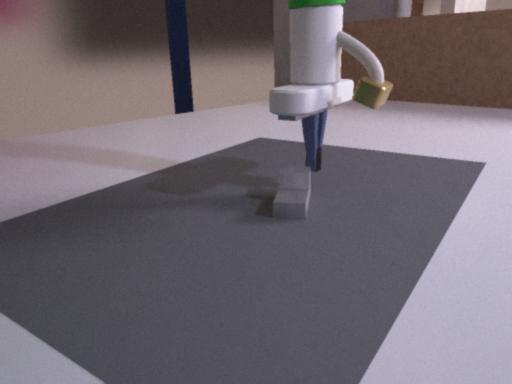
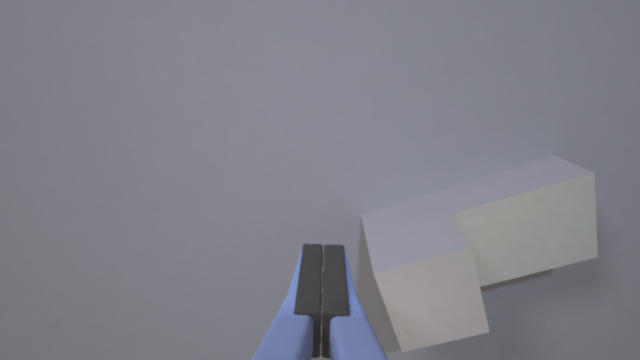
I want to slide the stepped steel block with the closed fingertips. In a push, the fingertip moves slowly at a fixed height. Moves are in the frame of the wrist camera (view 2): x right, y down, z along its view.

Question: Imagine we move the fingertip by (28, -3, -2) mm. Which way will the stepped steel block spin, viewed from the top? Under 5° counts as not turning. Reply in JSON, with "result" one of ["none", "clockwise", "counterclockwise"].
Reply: {"result": "clockwise"}
